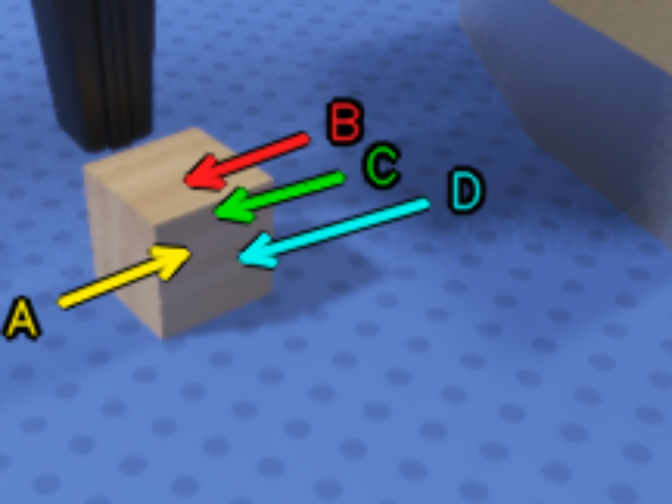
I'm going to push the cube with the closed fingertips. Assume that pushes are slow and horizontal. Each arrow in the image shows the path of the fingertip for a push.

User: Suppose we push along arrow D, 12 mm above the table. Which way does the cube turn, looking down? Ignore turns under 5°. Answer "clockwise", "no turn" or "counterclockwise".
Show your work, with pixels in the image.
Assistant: The push goes from (424, 203) to (245, 257).
In the image, it goes mostly left.
The center of mass is at (179, 230).
The push's line passes below the center of mass.
Pushing left, below the center of mass, turns it clockwise.
Answer: clockwise
